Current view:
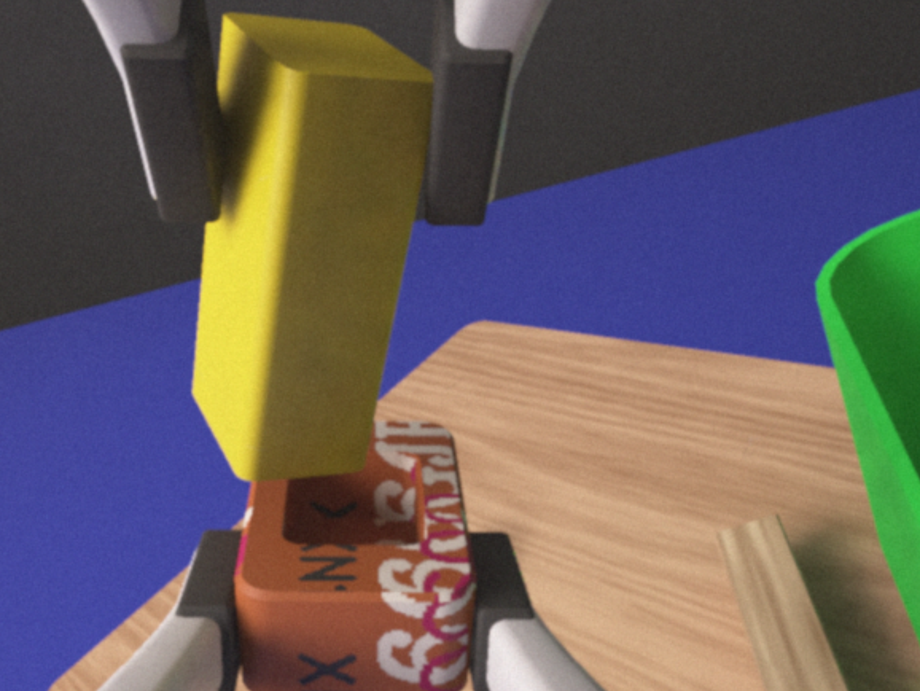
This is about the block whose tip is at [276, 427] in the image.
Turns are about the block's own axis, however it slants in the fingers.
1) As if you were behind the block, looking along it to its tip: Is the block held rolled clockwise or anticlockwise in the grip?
Anticlockwise
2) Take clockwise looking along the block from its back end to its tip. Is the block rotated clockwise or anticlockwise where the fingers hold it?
Anticlockwise
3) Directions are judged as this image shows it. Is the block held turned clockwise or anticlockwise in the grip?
Anticlockwise
